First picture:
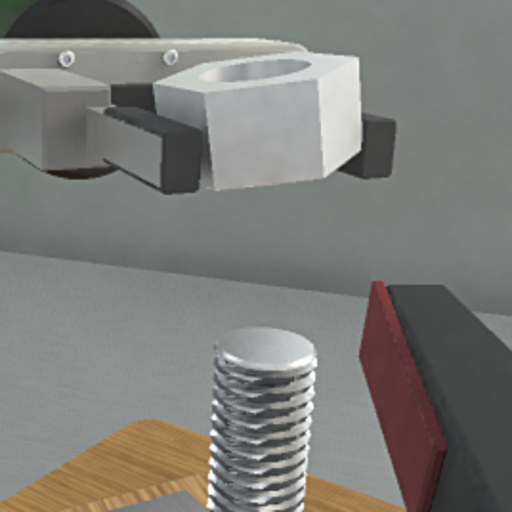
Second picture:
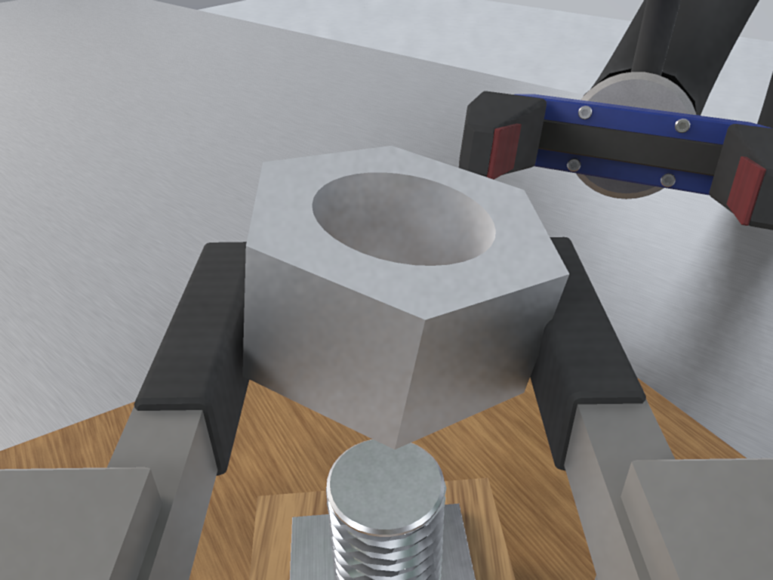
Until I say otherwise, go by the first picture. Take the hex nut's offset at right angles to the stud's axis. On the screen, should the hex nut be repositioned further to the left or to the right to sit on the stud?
It should be repositioned further to the right.
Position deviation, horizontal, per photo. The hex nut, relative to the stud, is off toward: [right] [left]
Left
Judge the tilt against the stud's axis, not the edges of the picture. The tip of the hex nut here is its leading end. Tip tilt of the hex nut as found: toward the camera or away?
As found, the tip is tilted 4° away from the camera.
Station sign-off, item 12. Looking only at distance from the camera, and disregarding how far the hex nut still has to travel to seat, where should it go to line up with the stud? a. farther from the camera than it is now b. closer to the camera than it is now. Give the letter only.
b
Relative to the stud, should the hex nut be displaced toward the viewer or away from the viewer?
Toward the viewer
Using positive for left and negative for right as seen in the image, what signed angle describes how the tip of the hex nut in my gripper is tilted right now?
-8°
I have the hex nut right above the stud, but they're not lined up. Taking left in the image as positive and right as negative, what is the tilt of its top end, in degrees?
8°
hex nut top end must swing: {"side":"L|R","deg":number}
{"side":"R","deg":8}
